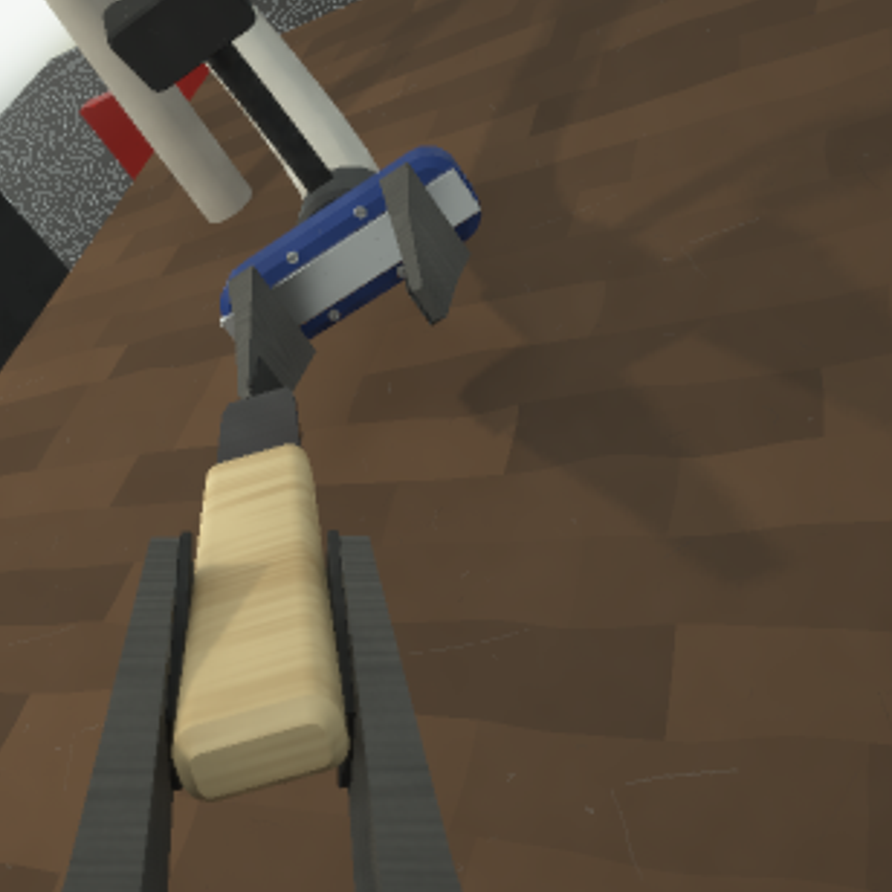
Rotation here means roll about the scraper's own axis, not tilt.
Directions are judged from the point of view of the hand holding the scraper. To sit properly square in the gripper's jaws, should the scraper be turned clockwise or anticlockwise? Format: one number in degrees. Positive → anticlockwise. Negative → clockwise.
-16.4

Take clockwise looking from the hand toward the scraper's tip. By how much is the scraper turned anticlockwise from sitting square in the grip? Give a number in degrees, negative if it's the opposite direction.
16.4

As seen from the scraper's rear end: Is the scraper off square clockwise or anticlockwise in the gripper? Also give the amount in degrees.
16.4 deg anticlockwise
